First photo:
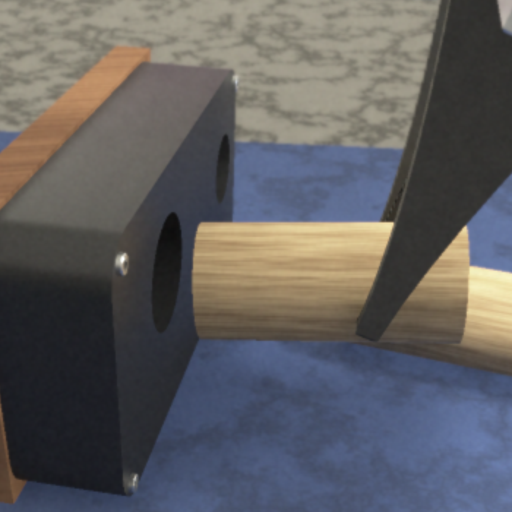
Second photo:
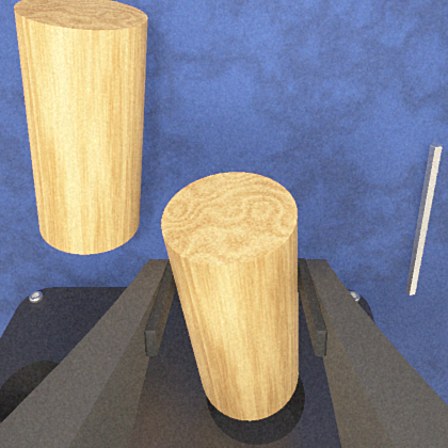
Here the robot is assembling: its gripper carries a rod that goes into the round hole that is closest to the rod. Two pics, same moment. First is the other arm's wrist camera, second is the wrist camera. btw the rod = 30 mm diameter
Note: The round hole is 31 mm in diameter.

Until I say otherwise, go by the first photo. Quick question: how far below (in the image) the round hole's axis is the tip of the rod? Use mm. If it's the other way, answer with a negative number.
1.0
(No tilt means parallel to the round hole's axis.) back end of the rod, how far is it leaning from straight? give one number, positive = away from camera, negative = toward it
+2°
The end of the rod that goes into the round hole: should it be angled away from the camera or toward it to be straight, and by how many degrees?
Away from the camera, 2°
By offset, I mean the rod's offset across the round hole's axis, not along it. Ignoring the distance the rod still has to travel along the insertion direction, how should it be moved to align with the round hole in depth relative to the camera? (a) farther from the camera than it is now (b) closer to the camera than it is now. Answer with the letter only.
b
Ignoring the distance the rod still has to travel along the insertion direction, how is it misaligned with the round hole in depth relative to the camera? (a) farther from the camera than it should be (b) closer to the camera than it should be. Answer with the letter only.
a
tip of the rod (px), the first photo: (202, 281)
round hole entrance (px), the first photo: (167, 273)
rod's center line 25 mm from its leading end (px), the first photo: (299, 282)
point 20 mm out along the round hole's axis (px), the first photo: (244, 282)
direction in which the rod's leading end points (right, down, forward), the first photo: [-0.99, -0.02, 0.12]
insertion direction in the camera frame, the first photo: [-0.98, -0.13, 0.14]
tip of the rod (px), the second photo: (249, 368)
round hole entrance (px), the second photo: (255, 391)
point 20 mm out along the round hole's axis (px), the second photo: (256, 352)
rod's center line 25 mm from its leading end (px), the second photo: (243, 320)
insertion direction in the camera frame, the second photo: [0.00, 0.85, 0.52]
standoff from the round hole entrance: 8.6 mm
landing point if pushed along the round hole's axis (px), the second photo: (249, 384)
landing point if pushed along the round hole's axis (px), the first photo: (169, 277)
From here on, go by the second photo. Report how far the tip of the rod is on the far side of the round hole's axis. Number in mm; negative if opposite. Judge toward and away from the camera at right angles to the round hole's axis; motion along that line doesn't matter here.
2.2
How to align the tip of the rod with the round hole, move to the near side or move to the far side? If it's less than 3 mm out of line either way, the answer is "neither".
neither
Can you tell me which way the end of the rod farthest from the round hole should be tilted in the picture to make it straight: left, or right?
Right
